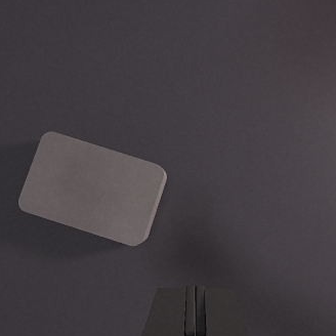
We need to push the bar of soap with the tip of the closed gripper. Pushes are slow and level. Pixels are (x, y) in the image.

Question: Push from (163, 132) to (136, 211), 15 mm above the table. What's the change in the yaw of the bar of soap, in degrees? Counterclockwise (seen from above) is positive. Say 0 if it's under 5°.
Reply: -42
